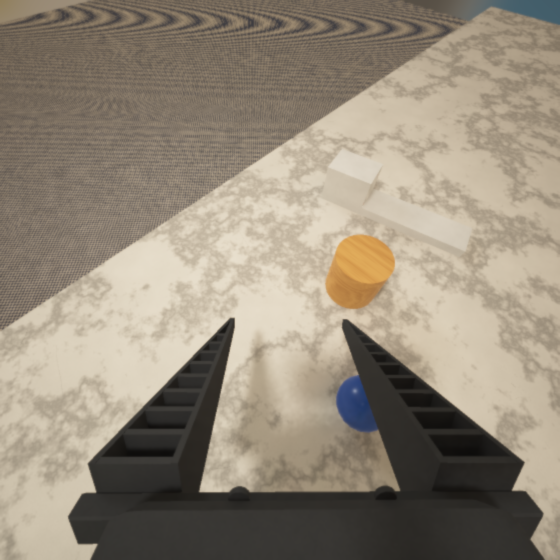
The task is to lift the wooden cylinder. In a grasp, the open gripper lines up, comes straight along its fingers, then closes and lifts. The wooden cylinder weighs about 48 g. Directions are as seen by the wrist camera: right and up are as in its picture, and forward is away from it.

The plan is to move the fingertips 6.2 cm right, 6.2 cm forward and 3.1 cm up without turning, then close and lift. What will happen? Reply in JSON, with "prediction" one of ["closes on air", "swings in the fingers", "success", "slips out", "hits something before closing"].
{"prediction": "success"}
